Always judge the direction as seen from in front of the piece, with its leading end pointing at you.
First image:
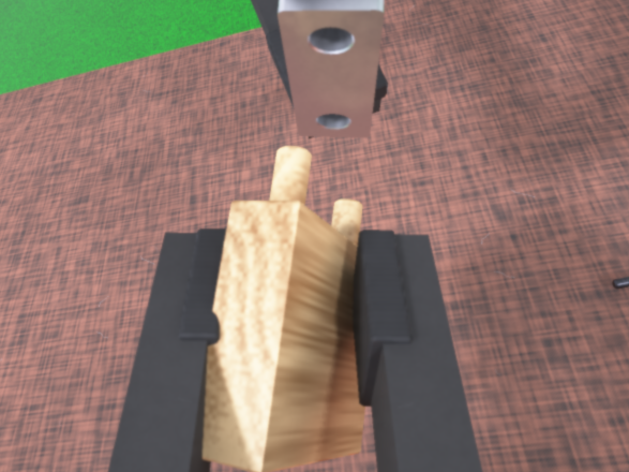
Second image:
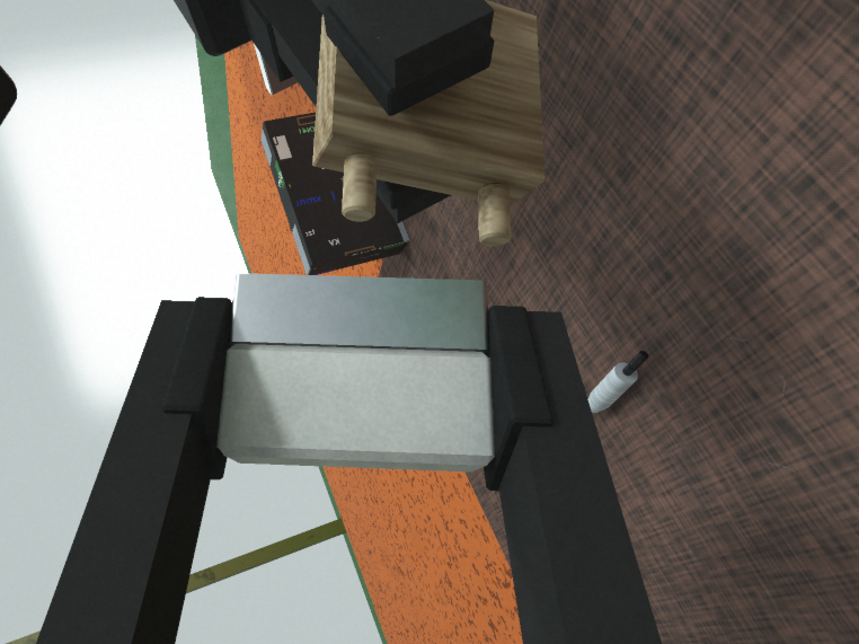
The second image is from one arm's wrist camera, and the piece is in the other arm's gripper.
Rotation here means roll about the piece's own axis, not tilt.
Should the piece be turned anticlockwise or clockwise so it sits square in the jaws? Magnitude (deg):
25° anticlockwise
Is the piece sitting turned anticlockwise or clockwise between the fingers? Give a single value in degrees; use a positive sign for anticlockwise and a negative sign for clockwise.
-25
